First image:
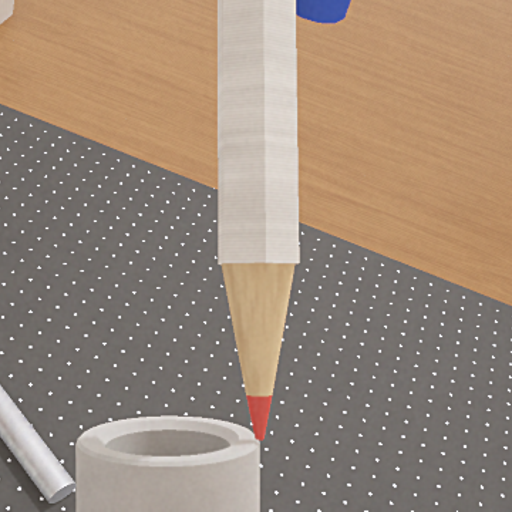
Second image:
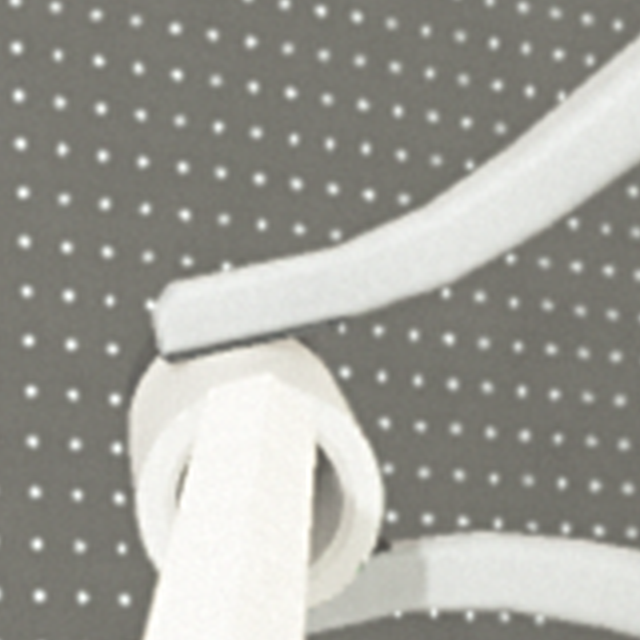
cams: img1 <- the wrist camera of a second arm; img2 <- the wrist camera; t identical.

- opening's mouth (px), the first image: (168, 436)
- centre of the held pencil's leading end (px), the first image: (259, 439)
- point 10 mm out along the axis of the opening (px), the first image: (167, 349)
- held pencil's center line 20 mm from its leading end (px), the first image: (258, 261)
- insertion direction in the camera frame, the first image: [0.00, 1.00, -0.03]
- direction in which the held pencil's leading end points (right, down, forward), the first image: [0.00, 0.99, -0.13]
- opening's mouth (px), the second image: (260, 505)
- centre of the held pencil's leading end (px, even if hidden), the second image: (262, 384)
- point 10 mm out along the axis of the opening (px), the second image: (268, 532)
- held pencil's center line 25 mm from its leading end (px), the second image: (252, 447)
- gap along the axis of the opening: 0.2 mm
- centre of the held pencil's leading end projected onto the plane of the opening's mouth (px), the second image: (262, 384)
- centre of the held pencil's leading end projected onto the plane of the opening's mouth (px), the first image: (259, 441)
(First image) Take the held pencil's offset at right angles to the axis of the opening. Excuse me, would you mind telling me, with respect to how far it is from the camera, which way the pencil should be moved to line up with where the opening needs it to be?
Farther from the camera
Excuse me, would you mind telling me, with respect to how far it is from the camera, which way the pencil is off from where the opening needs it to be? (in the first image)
Too near the camera
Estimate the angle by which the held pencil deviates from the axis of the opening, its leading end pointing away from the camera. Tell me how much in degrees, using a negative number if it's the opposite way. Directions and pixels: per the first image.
-6
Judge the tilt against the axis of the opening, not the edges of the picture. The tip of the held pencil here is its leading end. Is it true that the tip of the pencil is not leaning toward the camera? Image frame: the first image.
No
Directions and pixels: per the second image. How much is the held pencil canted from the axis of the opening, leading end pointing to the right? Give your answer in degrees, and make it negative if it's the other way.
+6
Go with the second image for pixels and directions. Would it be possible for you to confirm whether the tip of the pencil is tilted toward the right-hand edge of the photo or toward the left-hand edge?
It is tilted toward the right-hand edge.
